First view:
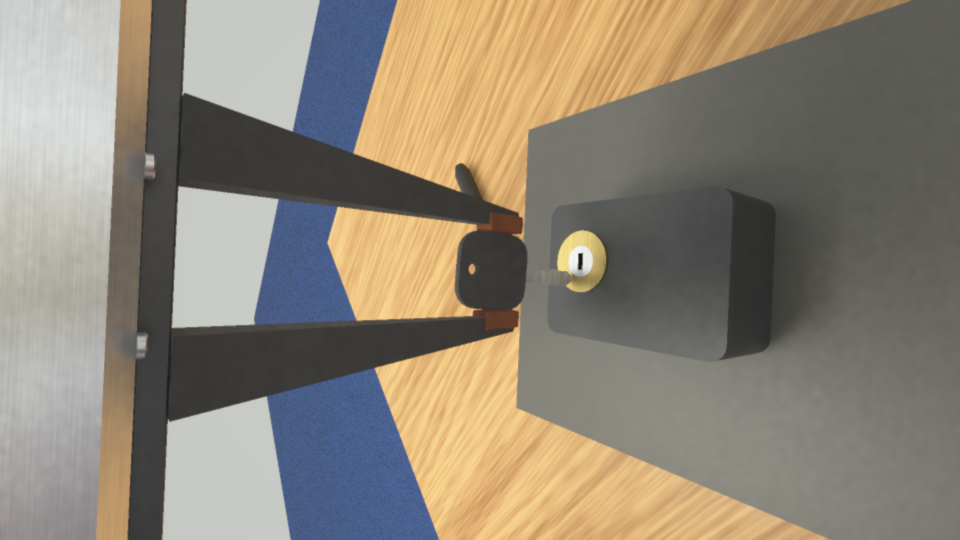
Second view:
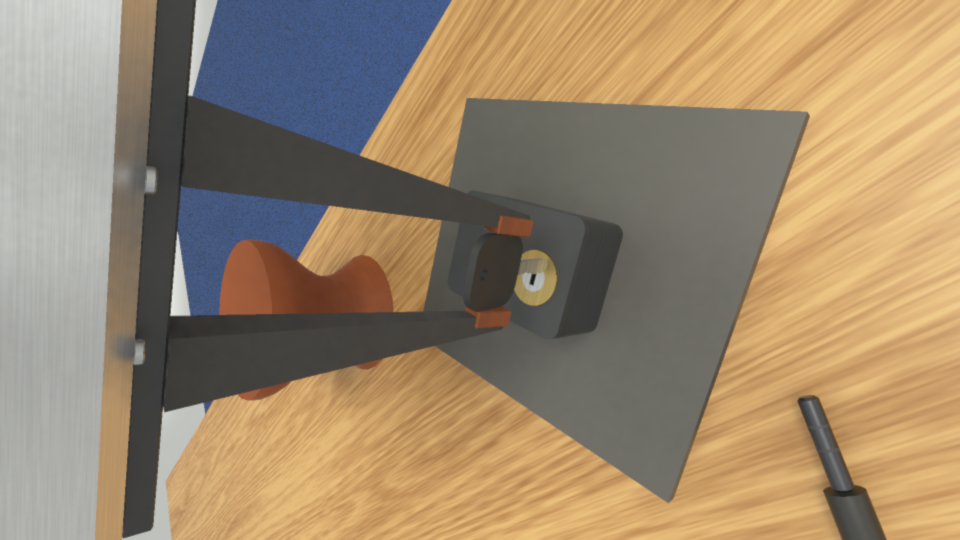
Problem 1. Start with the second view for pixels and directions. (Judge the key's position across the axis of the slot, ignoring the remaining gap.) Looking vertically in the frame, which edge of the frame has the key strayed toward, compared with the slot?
The top edge
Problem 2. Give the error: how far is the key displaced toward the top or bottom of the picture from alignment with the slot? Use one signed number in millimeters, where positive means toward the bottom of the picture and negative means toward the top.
-5 mm
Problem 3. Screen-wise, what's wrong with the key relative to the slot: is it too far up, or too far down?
It's too far up on the screen.
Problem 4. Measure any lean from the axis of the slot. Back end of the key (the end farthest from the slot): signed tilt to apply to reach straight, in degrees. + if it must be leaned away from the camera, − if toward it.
7°
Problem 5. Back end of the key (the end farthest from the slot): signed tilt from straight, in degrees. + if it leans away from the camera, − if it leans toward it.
-7°
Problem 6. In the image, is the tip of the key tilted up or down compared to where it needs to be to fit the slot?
up
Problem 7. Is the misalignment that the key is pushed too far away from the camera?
No
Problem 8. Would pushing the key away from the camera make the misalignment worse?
No
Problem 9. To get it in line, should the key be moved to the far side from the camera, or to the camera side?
To the far side from the camera, 6 mm.
